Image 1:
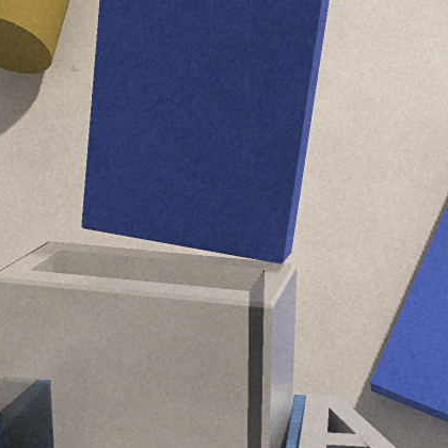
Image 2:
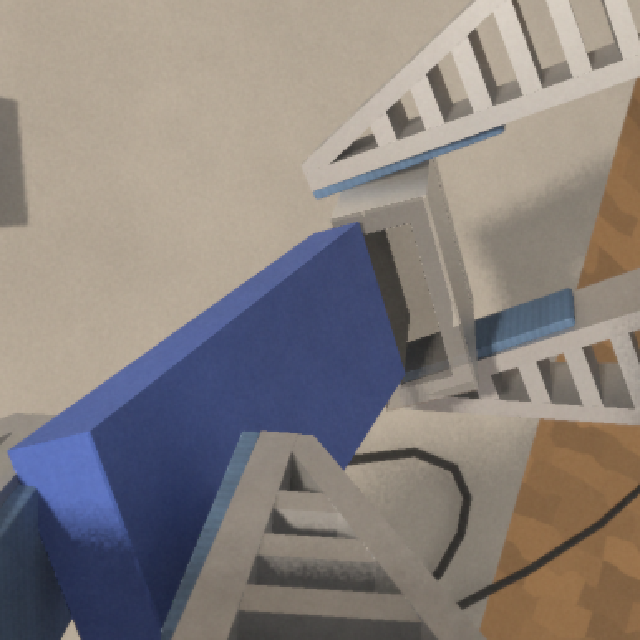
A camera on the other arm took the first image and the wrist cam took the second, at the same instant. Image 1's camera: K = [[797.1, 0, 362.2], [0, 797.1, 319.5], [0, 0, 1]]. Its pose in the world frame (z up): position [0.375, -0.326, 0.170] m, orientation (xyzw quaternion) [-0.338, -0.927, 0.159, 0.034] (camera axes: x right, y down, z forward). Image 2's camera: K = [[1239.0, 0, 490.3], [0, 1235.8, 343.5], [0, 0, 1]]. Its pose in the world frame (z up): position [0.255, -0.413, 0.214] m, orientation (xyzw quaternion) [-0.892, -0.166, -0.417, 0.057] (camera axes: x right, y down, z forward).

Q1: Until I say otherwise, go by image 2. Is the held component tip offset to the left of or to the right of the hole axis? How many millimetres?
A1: Left, 6.5 mm

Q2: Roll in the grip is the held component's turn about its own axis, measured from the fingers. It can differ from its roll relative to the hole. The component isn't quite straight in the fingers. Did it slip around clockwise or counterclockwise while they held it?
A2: It slipped around counterclockwise, 21 degrees.

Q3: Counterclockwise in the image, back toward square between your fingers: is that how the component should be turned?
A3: No

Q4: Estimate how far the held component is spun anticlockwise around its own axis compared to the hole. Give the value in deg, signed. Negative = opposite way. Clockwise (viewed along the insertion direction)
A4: 2

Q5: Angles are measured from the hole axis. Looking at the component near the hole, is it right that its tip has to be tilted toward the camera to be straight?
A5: Yes

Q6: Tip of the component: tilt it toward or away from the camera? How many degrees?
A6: Toward, 2°
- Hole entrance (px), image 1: (150, 269)
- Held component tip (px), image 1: (189, 242)
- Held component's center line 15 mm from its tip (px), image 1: (205, 108)
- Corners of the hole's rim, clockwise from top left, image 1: (29, 270), (61, 249), (264, 268), (248, 291)
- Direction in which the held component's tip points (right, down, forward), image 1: [-0.17, 0.95, 0.26]
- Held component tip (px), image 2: (360, 304)
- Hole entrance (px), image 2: (406, 307)
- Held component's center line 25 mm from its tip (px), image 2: (315, 352)
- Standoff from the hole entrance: 1.6 mm
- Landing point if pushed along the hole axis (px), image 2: (361, 300)
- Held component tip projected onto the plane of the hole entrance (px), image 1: (189, 255)

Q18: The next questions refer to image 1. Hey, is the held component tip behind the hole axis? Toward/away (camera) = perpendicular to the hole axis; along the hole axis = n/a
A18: Yes
